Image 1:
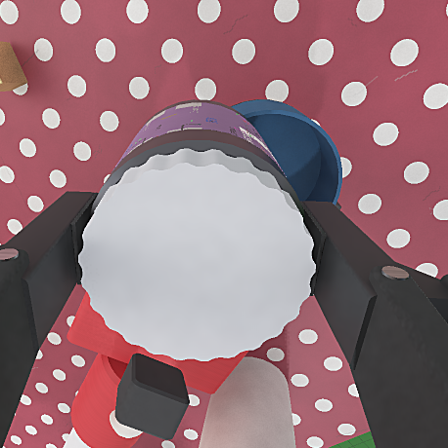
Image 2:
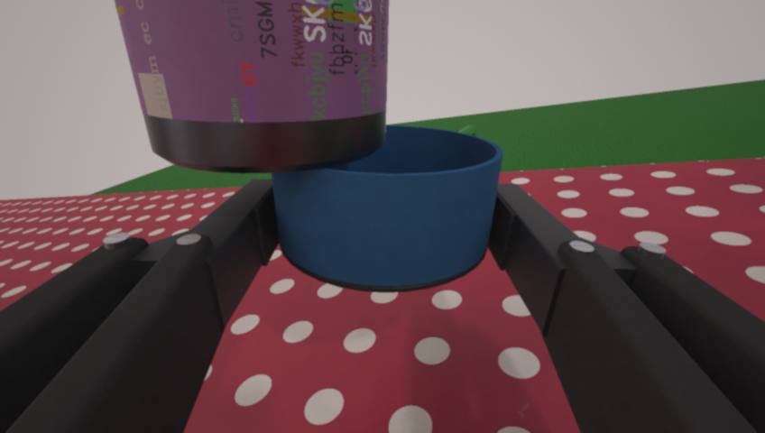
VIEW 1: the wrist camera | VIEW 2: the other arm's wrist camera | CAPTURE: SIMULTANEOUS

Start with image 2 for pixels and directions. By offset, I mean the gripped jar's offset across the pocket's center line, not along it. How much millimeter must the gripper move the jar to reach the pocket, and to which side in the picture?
32.1 mm to the right
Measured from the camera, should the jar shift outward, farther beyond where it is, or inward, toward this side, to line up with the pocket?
Outward
